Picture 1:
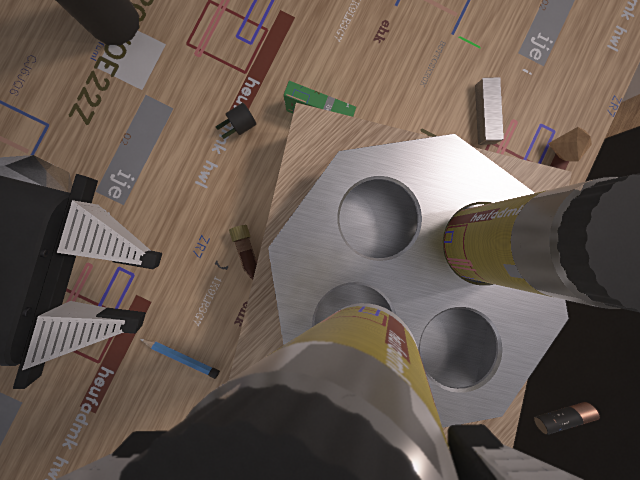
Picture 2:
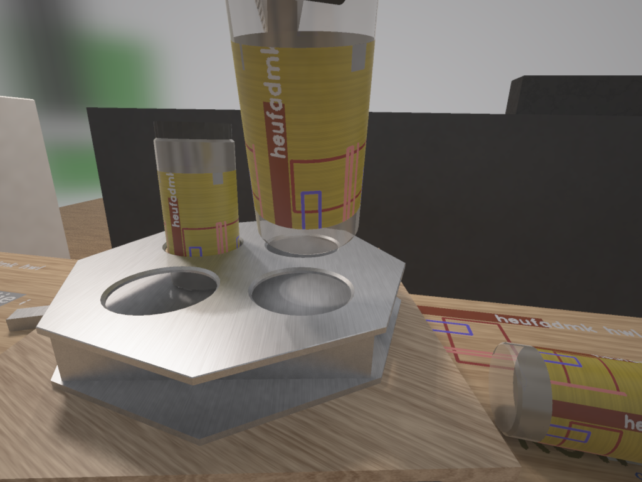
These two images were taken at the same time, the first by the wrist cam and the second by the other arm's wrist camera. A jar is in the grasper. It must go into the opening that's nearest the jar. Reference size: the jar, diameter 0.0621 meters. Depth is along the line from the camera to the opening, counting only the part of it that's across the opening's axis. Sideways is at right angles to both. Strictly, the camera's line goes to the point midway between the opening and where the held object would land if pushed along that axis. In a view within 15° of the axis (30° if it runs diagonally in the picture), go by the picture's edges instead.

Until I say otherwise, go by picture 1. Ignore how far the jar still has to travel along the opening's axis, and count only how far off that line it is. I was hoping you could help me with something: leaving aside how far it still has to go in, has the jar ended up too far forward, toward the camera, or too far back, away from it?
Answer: back
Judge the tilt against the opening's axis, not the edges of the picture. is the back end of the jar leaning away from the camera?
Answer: no
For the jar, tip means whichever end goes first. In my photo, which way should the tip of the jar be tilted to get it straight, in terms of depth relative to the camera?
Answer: Toward the camera
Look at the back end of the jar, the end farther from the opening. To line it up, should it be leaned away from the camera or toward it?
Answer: Away
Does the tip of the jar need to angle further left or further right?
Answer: Further left
